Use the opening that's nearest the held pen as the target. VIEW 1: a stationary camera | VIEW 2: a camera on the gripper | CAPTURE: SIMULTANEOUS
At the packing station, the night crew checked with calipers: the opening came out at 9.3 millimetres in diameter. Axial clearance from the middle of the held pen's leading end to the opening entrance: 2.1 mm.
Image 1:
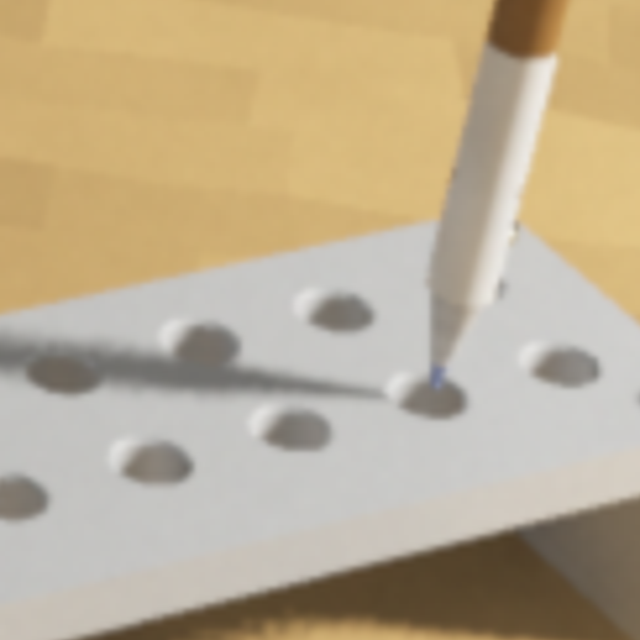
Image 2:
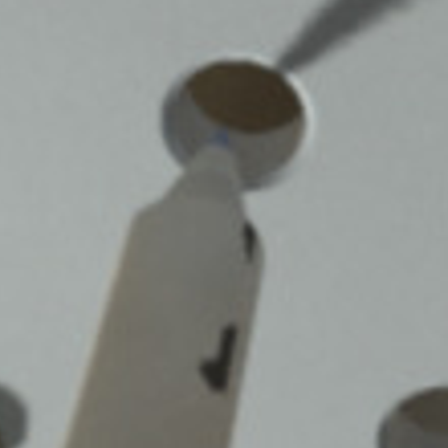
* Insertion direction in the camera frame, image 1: [-0.10, 0.88, 0.47]
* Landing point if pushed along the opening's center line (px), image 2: (225, 121)
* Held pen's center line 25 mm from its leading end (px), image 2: (167, 360)
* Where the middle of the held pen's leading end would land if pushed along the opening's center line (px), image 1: (432, 399)
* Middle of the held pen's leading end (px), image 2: (222, 134)
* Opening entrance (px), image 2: (238, 124)
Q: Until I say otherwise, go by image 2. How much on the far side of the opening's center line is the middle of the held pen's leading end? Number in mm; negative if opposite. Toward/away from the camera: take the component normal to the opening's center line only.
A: 0.0
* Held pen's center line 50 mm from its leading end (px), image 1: (522, 38)
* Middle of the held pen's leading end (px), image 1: (434, 385)
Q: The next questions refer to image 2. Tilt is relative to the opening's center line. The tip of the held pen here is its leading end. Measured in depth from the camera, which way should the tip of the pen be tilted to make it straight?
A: Away from the camera
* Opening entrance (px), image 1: (428, 395)
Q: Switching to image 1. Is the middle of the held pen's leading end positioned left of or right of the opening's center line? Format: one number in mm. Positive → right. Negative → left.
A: 0.6
